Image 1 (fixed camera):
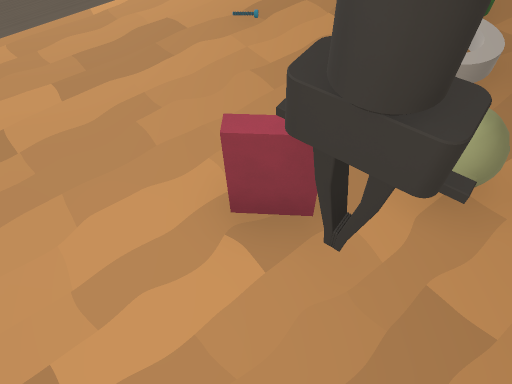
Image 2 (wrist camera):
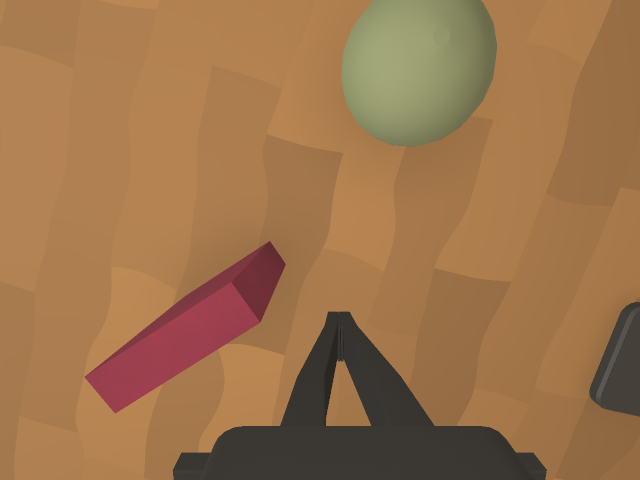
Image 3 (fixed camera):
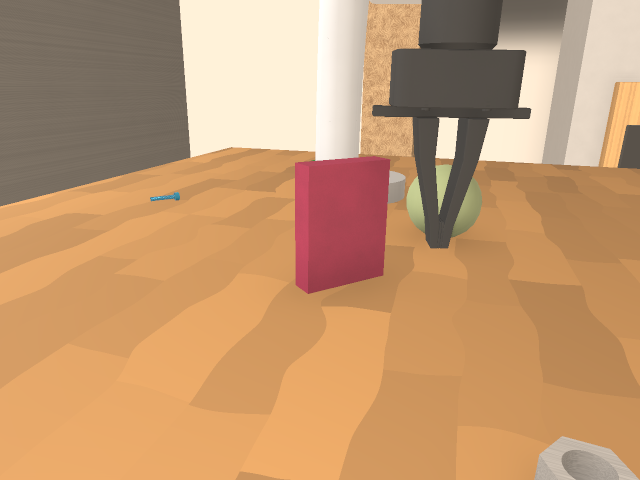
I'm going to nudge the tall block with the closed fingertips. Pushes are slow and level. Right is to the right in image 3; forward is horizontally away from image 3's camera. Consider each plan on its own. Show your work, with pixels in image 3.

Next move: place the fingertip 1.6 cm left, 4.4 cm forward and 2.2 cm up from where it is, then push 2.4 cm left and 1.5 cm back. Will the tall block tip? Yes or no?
Center of mass: (342, 222)
Path: (402, 194) to (371, 199)
The push is 5.5 cm up, and the edge of the base is 3.2 cm past the center of mass.
Tipping takes table friction over about 0.6, and most tables have less.
Answer: No

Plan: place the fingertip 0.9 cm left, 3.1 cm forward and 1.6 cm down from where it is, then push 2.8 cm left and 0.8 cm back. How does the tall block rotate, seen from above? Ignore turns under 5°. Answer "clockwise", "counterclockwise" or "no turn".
Center of mass: (342, 222)
Path: (411, 250) to (374, 254)
The line of the push goes through the center of mass.
That leaves almost no lever to turn it.
Answer: no turn

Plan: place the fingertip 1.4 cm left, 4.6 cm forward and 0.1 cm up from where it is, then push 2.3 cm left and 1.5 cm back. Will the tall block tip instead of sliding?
Center of mass: (342, 222)
Path: (403, 222) to (374, 227)
The push is 3.4 cm up, and the edge of the base is 3.2 cm past the center of mass.
Tipping takes table friction over about 0.9, and most tables have less.
Answer: No.

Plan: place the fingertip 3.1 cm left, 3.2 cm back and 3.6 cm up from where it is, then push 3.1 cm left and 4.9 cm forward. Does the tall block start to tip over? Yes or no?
Center of mass: (342, 222)
Path: (400, 200) to (341, 182)
The push is 6.9 cm up, and the edge of the base is 0.9 cm past the center of mass.
Tipping takes table friction over about 0.1, and most tables have more.
Answer: Yes

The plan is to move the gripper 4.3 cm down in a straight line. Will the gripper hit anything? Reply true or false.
Path of the gripper's tip: (436, 243) to (430, 304)
Height above the table: 3.3 cm to -1.0 cm
After 3.4 cm, a finger hits the table at (432, 297).
Answer: true
